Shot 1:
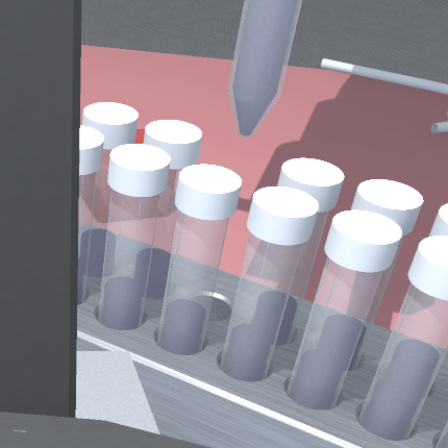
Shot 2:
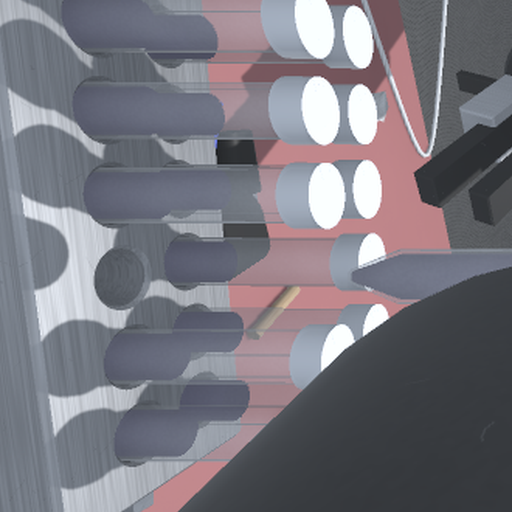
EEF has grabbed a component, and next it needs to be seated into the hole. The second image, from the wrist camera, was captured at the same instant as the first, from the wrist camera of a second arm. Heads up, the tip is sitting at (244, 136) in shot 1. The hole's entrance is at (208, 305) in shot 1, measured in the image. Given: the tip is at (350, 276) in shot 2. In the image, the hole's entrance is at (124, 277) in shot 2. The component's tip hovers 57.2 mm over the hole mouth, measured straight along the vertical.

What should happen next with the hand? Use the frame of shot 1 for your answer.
It's lined up and straight, so slide it straight in.
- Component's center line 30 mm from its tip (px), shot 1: (268, 24)
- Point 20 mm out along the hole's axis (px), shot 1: (219, 252)
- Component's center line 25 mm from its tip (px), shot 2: (449, 276)
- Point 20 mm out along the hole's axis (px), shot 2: (203, 277)
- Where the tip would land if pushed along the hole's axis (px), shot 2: (124, 276)
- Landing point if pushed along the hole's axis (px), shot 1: (209, 306)
